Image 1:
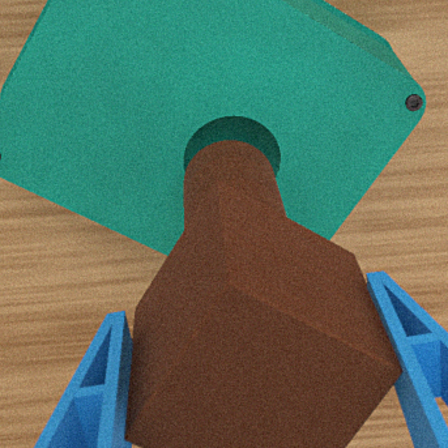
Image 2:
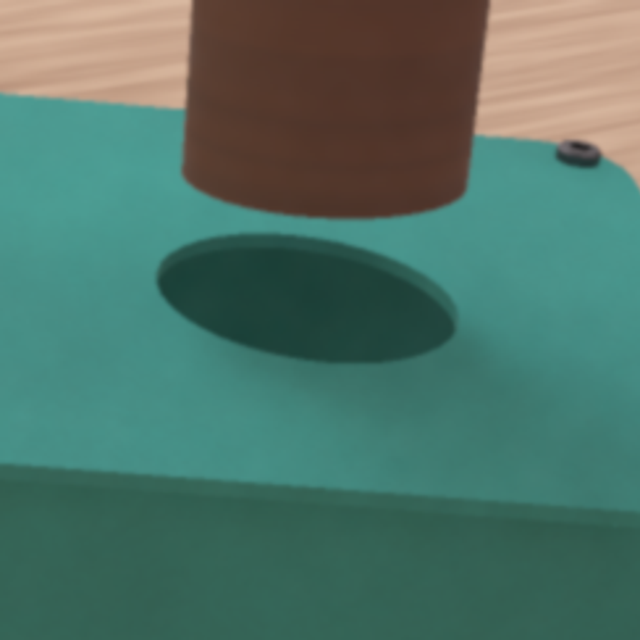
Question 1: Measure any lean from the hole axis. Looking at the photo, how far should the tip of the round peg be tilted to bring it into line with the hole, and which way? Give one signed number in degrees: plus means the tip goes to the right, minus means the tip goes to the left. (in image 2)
-5°
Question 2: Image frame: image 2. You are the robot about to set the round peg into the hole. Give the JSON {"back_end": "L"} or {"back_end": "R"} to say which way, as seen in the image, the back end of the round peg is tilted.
{"back_end": "L"}
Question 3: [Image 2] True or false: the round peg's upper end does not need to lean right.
false
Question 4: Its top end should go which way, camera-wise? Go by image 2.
Toward the camera.
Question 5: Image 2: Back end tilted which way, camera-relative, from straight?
Away from the camera.
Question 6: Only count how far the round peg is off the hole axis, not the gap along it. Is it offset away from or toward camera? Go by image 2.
Toward
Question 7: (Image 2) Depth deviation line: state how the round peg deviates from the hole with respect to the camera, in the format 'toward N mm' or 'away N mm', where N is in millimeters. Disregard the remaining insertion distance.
toward 2.0 mm
